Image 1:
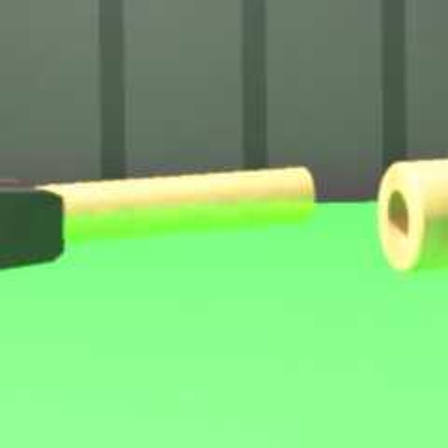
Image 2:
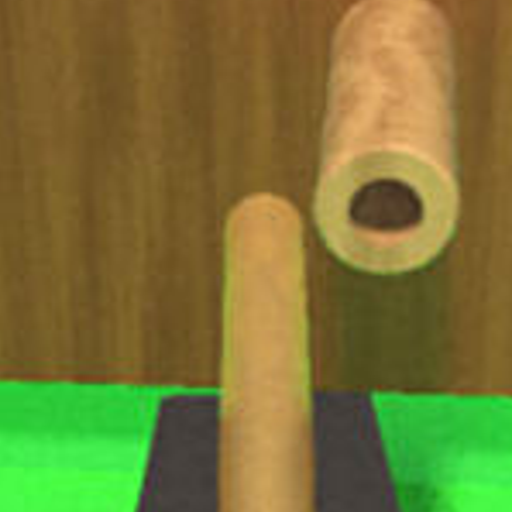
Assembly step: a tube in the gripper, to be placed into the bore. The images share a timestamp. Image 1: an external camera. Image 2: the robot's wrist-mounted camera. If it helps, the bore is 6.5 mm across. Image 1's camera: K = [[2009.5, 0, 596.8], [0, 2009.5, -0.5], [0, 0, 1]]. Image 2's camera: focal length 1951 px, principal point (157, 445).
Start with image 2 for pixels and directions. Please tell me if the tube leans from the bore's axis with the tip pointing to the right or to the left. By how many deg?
left, 4°

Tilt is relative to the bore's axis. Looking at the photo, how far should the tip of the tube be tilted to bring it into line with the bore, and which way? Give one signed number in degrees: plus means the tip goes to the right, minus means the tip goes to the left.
4°

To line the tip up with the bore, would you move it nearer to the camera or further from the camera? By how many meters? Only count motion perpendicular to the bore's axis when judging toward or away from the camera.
further, 0.0013 m
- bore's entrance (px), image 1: (398, 218)
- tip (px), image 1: (303, 195)
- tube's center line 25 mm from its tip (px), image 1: (91, 212)
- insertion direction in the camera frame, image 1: [0.88, -0.02, 0.48]
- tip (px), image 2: (264, 229)
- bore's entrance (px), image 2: (385, 212)
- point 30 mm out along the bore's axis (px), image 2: (377, 397)
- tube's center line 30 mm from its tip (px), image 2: (266, 426)
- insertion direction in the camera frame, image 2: [0.12, -0.55, 0.83]
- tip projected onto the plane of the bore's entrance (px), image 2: (270, 188)
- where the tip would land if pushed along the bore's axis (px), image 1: (364, 191)

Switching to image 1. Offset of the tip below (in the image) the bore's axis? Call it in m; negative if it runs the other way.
-0.0033

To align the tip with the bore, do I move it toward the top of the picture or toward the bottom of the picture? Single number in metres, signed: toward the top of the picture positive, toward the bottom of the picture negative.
-0.0033
